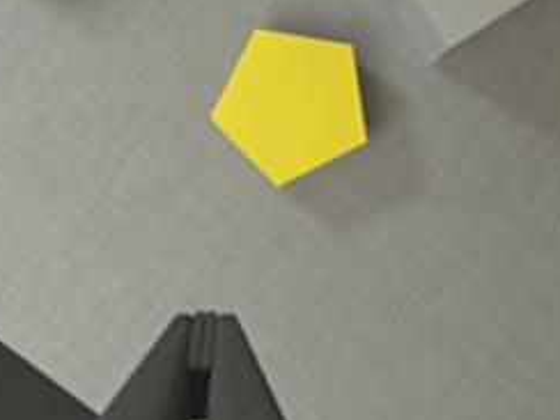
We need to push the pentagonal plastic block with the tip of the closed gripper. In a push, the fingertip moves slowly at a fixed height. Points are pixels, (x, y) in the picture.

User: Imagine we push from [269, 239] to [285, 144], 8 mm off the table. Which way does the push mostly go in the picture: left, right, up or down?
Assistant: up

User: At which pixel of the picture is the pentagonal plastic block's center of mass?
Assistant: [291, 106]

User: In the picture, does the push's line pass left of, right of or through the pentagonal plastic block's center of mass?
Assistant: Through it

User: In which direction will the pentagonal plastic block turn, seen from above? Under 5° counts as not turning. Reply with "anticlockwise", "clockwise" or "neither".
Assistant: neither
